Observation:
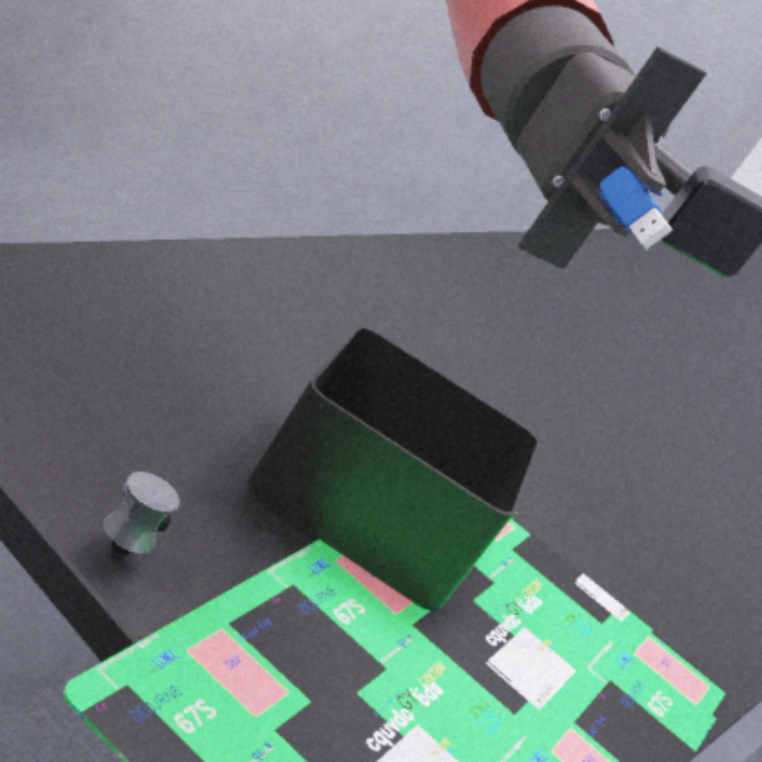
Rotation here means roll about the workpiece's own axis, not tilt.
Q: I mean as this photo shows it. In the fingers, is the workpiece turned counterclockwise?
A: no
